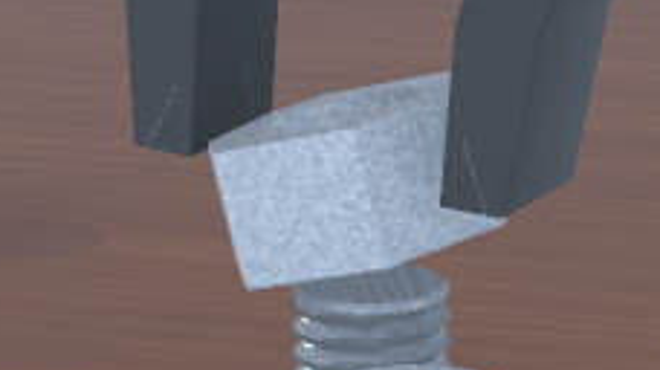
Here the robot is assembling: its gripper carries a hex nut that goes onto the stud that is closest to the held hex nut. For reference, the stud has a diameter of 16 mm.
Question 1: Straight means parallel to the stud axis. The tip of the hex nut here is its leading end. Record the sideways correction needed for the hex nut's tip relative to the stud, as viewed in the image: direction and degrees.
Left, 13°

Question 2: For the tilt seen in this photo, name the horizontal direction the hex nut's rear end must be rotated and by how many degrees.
Right, 13°

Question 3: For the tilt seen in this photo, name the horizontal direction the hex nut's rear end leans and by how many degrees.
Left, 13°

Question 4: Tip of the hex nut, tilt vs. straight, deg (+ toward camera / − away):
5°
